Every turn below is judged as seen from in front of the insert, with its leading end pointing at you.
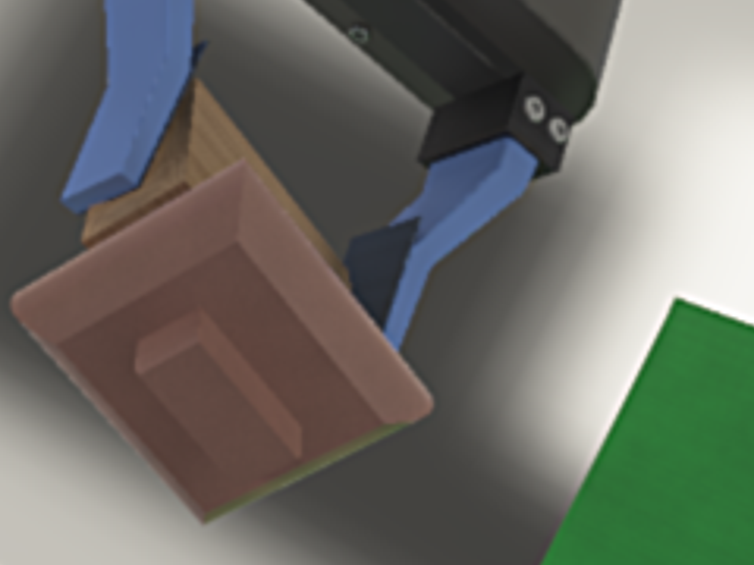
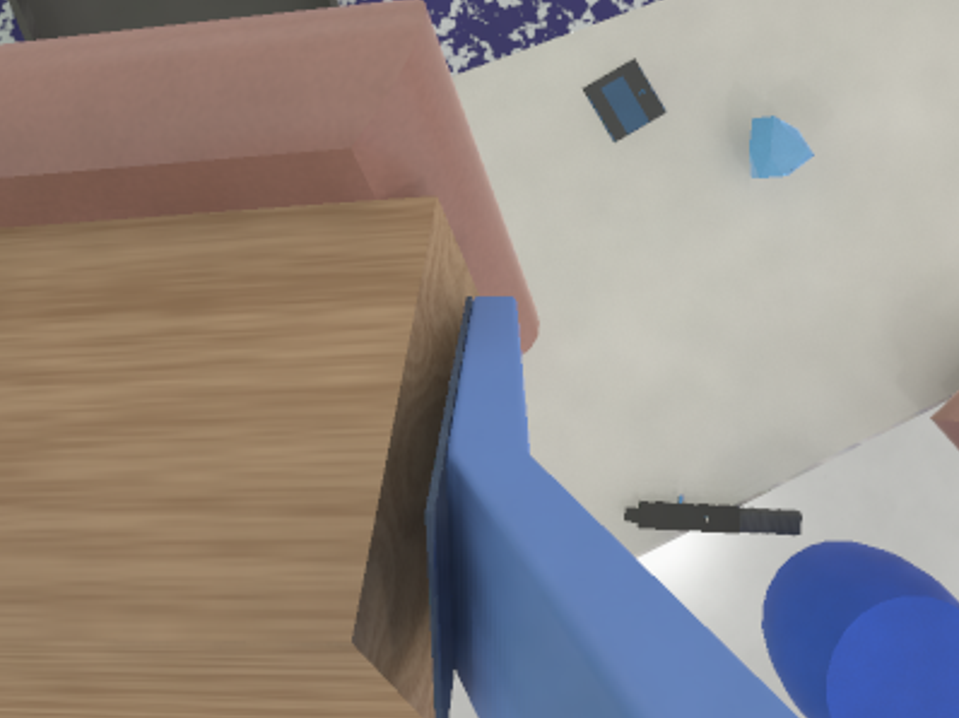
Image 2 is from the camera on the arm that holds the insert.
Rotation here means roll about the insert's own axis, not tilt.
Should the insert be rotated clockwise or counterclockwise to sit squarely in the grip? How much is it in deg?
counterclockwise, 11°

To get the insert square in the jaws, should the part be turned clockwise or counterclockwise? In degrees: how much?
counterclockwise, 11°

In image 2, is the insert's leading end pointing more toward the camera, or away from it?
away
